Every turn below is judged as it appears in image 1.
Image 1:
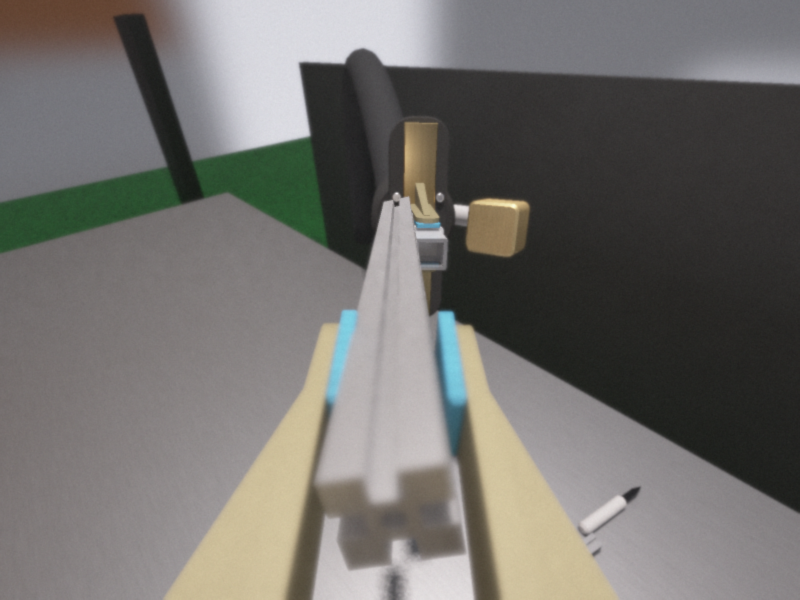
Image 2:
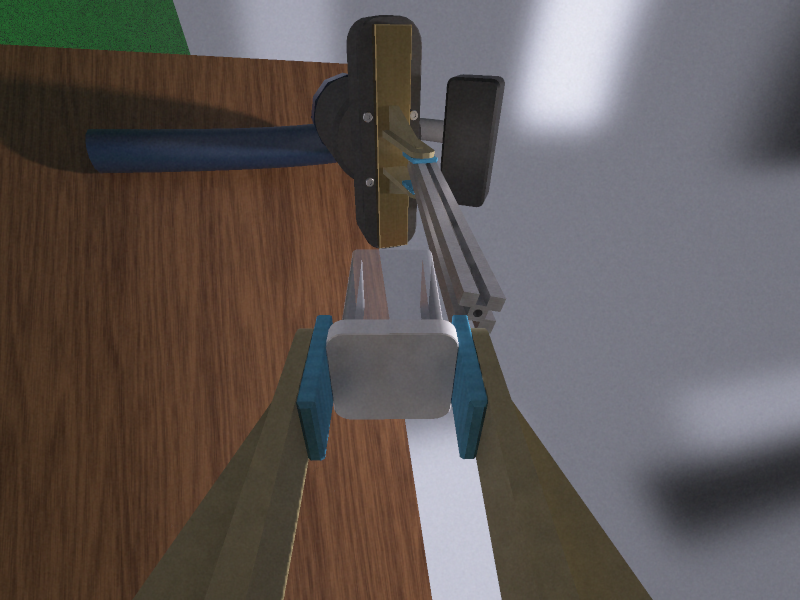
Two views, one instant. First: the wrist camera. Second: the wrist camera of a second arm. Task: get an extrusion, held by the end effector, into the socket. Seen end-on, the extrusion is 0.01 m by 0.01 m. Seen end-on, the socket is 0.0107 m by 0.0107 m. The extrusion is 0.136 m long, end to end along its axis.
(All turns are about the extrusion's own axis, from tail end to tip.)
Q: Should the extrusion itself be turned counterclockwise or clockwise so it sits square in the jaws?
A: clockwise

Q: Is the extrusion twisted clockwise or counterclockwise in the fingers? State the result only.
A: counterclockwise
